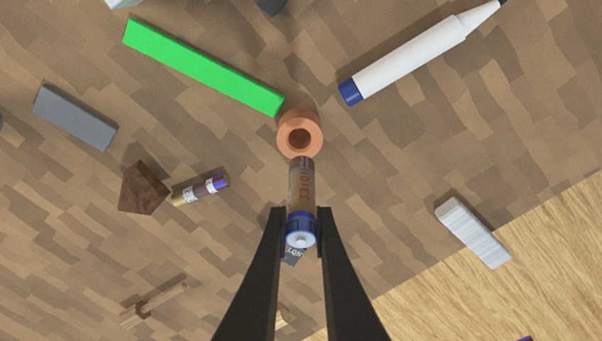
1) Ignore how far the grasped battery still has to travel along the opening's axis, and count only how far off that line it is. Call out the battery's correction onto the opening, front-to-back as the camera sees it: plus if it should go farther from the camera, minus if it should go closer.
-2 mm
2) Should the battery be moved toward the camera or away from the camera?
toward the camera
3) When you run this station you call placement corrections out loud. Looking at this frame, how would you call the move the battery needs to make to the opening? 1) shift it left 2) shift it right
1
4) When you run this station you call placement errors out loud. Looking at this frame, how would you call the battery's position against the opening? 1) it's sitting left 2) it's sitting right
2
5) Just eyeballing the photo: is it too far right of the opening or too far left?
It's too far right.
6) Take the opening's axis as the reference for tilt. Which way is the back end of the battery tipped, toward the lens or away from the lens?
Away from the lens
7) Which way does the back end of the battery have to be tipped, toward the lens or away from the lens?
Toward the lens
